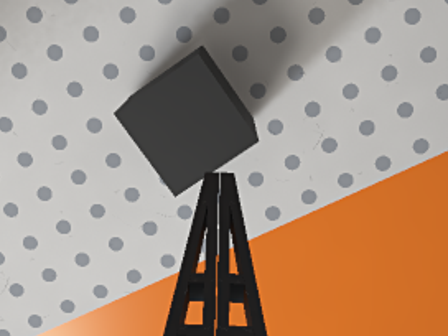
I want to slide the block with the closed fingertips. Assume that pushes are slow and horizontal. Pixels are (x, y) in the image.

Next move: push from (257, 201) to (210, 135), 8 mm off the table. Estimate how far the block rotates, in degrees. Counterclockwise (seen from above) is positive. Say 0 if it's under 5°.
0
